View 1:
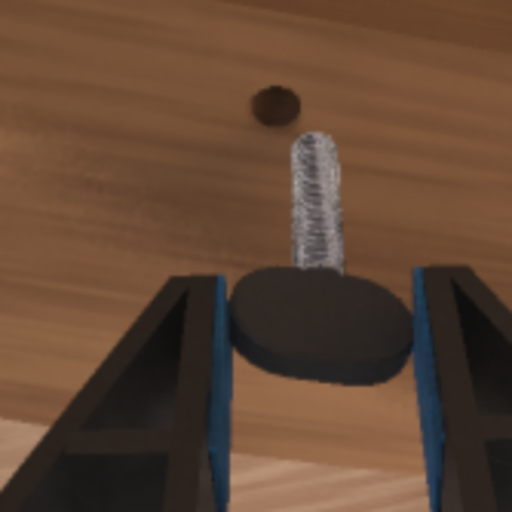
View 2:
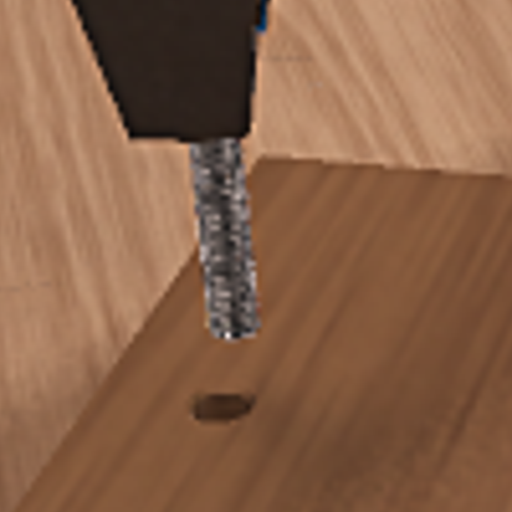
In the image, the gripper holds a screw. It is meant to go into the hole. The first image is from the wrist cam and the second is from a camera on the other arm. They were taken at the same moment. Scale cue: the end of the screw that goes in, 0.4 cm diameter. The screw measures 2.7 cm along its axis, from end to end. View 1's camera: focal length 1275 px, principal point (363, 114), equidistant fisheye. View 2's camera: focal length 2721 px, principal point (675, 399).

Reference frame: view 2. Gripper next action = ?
Move the screw 2 mm to the left and 3 mm toward the viewer. Then push it straight in.
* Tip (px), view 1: (314, 149)
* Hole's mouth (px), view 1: (275, 109)
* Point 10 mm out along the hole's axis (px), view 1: (275, 176)
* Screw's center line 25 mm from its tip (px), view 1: (322, 351)
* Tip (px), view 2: (234, 329)
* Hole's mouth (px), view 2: (219, 404)
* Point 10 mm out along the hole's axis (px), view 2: (207, 289)
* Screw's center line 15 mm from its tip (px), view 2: (215, 151)
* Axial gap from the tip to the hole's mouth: 5 mm
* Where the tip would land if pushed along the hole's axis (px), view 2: (239, 380)
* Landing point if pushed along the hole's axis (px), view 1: (313, 119)
